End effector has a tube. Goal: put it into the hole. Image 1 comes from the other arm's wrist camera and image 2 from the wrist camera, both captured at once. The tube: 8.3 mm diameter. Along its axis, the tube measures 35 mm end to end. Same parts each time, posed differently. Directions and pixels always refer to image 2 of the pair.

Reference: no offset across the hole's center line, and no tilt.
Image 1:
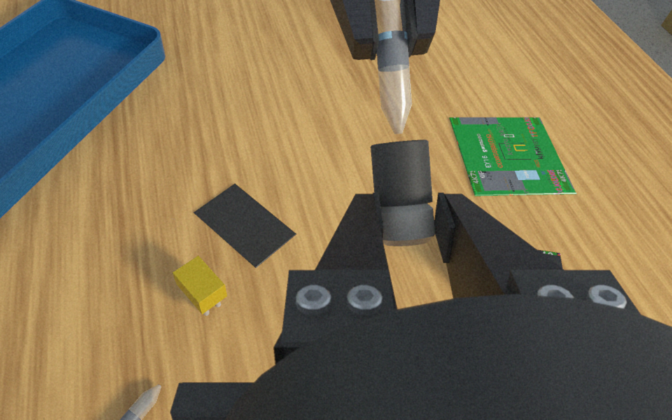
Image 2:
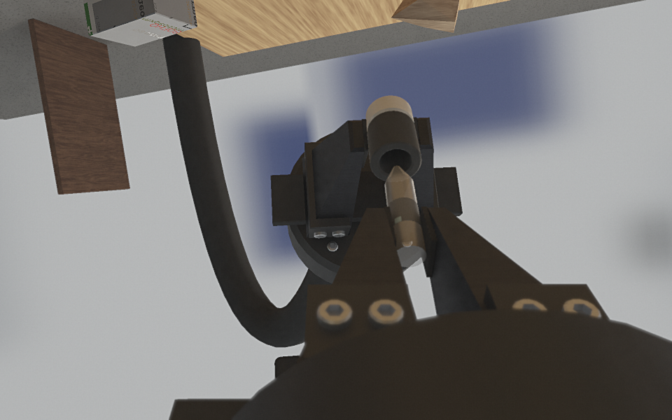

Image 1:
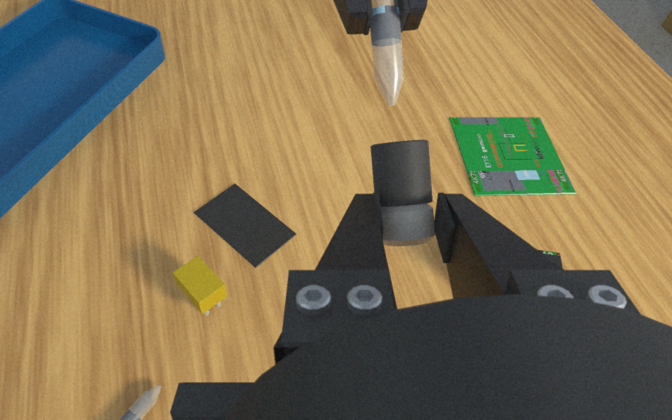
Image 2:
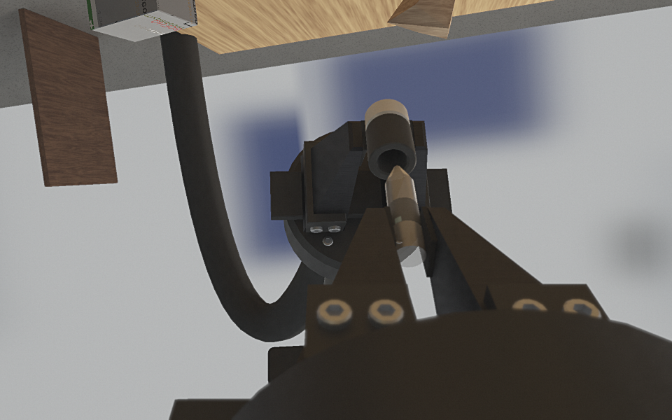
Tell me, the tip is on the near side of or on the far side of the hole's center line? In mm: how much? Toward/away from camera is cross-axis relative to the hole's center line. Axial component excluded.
near side, 6.4 mm

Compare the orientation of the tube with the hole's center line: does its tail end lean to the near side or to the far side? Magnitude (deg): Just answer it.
0°

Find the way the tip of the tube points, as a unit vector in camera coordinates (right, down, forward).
[0.00, -0.70, 0.71]

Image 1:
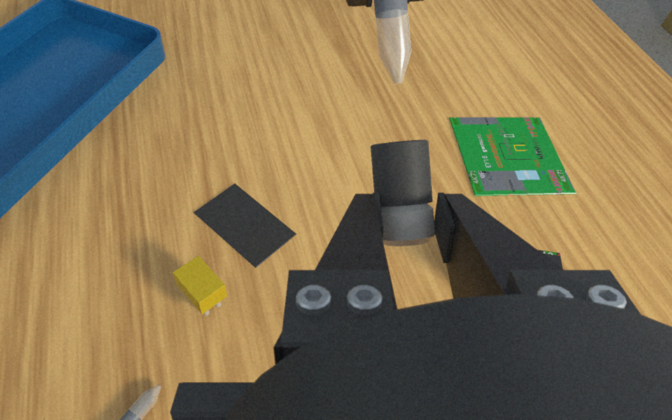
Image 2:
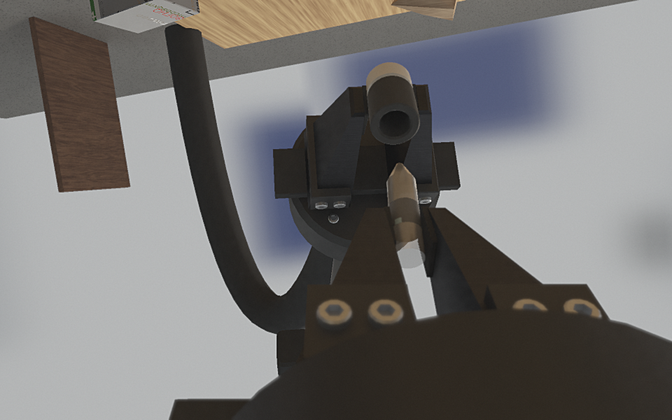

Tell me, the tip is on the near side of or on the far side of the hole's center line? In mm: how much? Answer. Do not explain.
far side, 4.0 mm

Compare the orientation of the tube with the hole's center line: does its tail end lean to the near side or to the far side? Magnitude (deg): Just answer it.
far side, 3°

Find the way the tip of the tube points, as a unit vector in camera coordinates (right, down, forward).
[0.02, -0.74, 0.67]
